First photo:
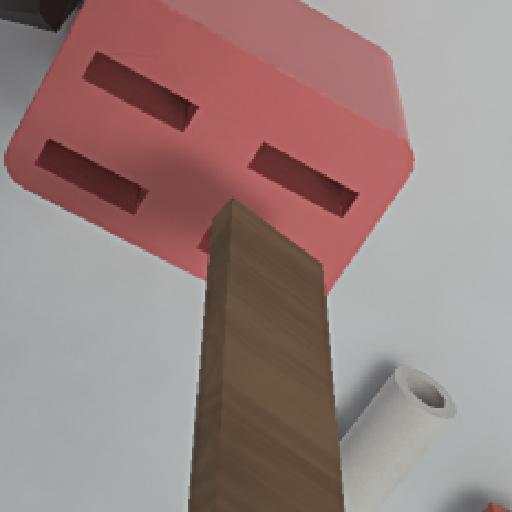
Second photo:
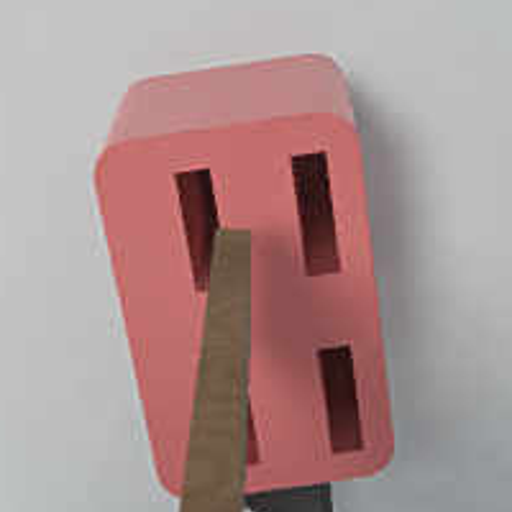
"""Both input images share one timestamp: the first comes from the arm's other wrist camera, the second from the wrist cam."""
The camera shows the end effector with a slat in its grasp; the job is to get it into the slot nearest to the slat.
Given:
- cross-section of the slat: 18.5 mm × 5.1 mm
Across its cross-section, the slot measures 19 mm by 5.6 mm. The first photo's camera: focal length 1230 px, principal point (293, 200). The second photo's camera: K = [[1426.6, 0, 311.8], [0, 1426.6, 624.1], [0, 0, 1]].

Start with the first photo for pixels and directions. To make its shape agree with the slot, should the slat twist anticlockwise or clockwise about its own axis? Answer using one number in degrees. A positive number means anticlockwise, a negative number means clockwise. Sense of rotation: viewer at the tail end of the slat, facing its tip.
10
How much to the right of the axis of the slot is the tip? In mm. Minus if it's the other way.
-5.7
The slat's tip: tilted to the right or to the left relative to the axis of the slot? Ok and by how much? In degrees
1° left
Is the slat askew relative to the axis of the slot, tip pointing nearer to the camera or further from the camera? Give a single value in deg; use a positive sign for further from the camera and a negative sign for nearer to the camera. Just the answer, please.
-1
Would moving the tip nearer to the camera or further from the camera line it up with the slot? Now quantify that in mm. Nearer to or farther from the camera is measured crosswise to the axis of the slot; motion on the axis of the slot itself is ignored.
2.0 mm nearer
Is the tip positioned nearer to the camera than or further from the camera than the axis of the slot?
Further
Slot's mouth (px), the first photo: (303, 180)
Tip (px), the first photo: (268, 241)
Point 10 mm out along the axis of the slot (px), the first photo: (304, 206)
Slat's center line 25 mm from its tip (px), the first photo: (268, 326)
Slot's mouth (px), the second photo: (202, 231)
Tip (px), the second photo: (233, 291)
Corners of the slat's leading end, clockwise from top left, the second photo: (215, 227), (251, 228), (250, 352), (216, 352)
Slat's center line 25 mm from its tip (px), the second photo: (228, 350)
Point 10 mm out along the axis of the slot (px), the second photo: (200, 251)
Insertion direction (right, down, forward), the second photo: [-0.03, -0.53, 0.85]
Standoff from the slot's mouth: 18.8 mm
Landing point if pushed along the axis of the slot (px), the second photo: (235, 252)
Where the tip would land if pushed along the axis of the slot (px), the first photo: (270, 190)
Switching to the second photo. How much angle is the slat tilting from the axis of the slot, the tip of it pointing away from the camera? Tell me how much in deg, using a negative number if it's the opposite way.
1
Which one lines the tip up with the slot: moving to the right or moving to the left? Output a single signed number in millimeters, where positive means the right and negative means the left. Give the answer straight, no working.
-5.4
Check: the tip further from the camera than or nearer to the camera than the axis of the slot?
Further
